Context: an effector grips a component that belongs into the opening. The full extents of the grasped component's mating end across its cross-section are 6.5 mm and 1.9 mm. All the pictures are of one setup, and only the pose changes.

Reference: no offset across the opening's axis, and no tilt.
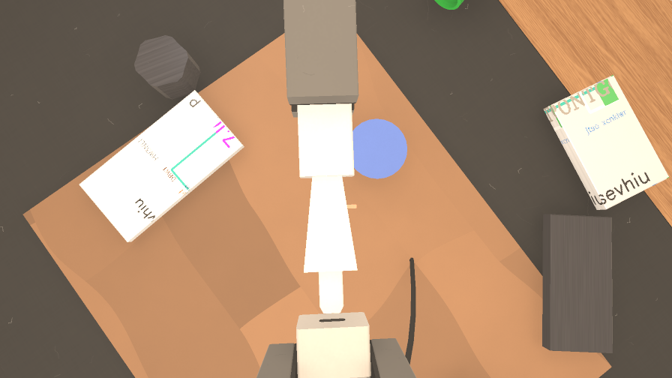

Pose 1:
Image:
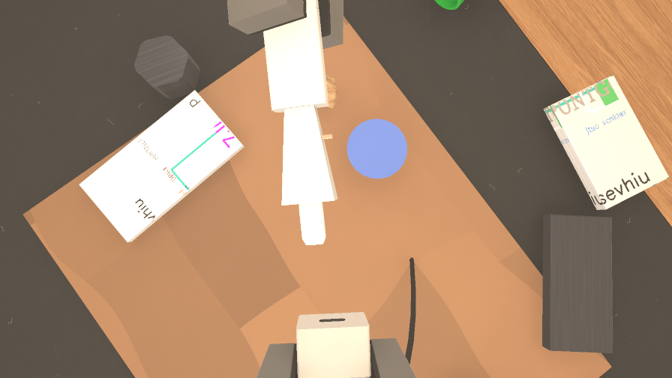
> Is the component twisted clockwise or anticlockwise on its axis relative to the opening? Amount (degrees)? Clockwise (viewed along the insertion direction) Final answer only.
10.1° clockwise
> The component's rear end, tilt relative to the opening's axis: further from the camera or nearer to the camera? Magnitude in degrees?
4.9° nearer
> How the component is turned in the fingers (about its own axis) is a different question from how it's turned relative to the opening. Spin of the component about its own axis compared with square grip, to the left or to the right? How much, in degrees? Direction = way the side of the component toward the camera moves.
21.8° right
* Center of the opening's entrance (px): (332, 320)
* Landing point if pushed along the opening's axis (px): (317, 321)

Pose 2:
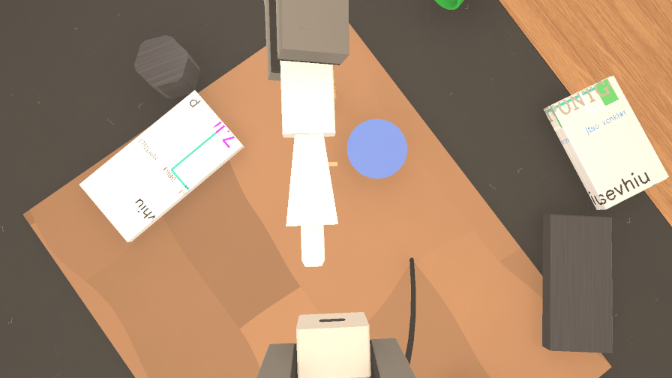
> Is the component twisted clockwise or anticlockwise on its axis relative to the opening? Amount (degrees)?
2.0° anticlockwise
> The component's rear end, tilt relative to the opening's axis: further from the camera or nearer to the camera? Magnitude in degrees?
0.0°
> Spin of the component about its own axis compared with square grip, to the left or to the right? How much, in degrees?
14.0° left
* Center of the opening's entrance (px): (332, 320)
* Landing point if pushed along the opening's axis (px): (315, 317)
